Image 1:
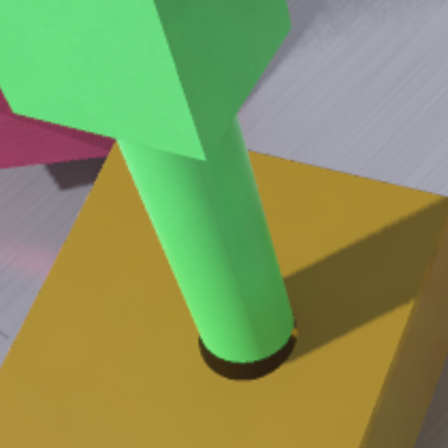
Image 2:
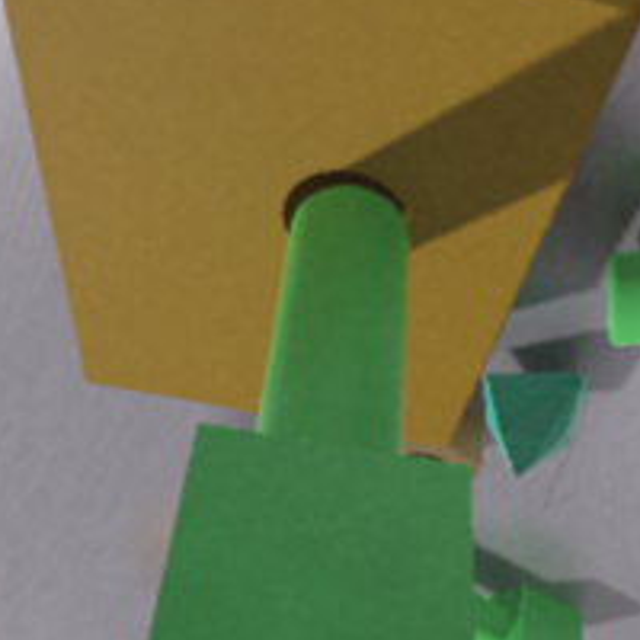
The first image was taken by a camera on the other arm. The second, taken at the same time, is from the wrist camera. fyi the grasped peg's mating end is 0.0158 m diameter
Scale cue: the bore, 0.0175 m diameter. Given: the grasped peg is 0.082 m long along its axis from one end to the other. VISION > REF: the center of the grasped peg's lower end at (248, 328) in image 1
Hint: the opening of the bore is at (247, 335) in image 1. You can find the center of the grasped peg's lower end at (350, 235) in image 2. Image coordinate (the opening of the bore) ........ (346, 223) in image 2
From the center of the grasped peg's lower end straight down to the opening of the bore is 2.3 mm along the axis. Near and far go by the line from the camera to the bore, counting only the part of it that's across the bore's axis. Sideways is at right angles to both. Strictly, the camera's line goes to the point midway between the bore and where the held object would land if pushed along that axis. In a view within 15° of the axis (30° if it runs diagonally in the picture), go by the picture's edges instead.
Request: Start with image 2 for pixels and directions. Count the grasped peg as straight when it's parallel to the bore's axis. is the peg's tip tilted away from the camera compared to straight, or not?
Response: yes

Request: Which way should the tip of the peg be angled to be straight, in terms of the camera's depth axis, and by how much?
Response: Toward the camera, 10°

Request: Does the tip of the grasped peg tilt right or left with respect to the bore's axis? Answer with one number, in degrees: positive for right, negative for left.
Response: -1

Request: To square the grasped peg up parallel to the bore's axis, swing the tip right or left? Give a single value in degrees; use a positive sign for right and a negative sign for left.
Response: 1

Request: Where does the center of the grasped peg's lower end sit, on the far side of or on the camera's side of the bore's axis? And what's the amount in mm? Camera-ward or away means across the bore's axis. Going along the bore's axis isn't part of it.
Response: 0.3 mm to the camera's side
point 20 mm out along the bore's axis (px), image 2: (328, 338)
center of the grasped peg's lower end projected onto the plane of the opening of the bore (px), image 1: (252, 335)
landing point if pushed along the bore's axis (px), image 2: (352, 223)
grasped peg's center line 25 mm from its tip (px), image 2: (337, 363)
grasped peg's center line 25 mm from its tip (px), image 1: (209, 217)

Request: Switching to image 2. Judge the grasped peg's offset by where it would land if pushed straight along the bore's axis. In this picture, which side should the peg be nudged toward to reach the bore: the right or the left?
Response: It should be nudged toward the left.

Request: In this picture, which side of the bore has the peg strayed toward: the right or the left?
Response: It has strayed toward the right.
